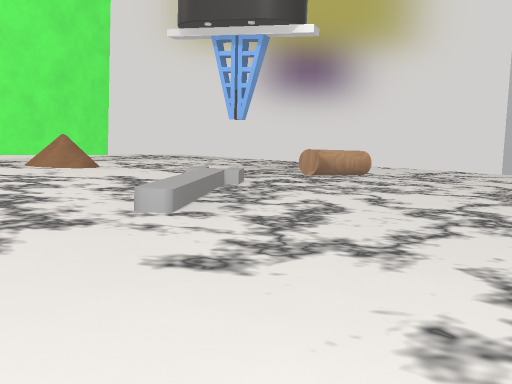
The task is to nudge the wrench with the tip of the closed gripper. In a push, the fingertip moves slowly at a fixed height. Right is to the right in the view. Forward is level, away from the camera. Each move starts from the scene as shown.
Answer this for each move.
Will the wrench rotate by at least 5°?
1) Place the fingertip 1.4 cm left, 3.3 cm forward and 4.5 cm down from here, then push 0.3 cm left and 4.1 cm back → No.
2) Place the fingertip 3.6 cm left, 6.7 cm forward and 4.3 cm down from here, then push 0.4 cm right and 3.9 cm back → No.
